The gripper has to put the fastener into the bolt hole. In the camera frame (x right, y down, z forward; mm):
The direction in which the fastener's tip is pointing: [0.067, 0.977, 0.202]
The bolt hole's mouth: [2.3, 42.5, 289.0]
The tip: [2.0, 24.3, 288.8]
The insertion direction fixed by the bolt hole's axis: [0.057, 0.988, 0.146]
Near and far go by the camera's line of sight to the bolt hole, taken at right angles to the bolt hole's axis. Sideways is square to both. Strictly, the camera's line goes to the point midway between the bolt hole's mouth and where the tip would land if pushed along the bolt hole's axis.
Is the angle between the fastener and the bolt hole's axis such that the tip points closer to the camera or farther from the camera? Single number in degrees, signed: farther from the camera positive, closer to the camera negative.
3
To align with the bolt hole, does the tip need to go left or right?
Left
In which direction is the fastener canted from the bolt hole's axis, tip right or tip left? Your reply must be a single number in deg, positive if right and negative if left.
1
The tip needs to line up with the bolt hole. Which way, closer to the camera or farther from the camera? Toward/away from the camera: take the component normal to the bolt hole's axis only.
Closer
